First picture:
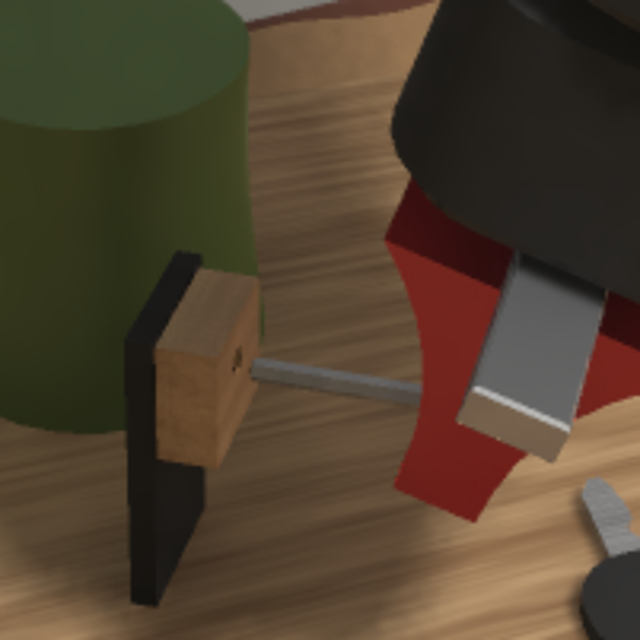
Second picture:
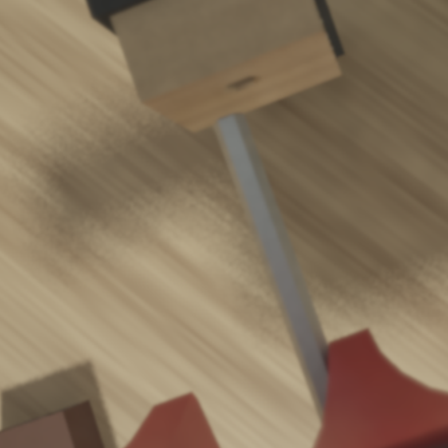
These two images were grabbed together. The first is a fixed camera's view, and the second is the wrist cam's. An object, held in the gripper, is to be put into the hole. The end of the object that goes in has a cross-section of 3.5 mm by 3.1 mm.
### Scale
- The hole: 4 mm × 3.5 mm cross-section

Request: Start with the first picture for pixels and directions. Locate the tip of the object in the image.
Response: (252, 368)

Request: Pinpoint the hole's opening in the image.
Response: (237, 360)

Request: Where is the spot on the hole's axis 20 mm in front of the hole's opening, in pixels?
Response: (367, 381)

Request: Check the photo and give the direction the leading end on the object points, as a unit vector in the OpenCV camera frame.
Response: [-0.98, -0.13, 0.11]

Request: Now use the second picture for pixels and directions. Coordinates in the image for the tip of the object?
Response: (227, 118)

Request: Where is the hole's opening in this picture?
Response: (242, 84)

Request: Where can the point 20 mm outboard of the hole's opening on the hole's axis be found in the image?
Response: (305, 257)

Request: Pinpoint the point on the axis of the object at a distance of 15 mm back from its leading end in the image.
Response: (275, 249)

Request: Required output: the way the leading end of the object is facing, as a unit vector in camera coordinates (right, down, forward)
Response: [-0.34, -0.93, 0.09]

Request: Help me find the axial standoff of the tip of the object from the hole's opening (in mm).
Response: 3

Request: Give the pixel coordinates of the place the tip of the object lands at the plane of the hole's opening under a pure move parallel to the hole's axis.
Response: (218, 91)

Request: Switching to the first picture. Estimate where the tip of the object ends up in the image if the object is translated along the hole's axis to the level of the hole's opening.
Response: (232, 365)

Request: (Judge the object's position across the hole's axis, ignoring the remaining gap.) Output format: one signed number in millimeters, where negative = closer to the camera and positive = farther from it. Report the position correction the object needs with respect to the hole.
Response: 3

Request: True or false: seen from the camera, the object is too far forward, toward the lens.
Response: True

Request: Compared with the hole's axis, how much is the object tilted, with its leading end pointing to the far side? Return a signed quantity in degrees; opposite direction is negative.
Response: 0
